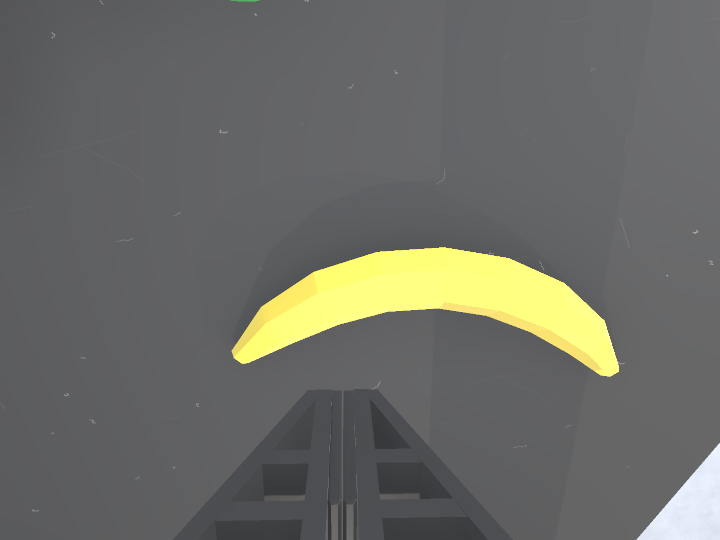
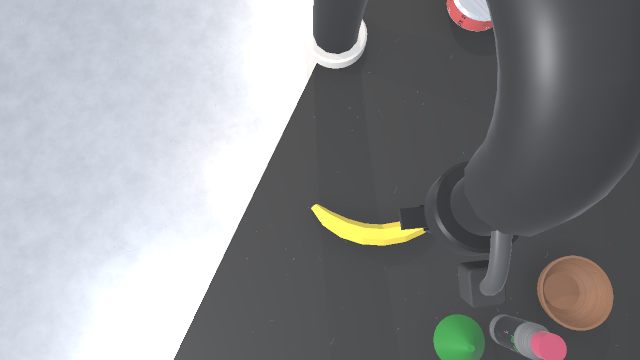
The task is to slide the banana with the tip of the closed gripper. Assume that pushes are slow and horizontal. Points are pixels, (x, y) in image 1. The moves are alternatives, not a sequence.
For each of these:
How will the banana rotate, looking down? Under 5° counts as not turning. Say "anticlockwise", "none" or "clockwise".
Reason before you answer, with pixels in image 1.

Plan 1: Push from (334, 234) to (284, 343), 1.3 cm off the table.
Center of mass: (438, 301)
Looking along the push, its line passes 5.4 cm right of the center of mass.
Pushing on the right turns it counterclockwise.
Answer: anticlockwise

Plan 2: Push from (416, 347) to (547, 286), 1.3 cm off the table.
Center of mass: (438, 301)
Looking along the push, its line passes 1.5 cm right of the center of mass.
Pushing on the right turns it counterclockwise.
Answer: anticlockwise
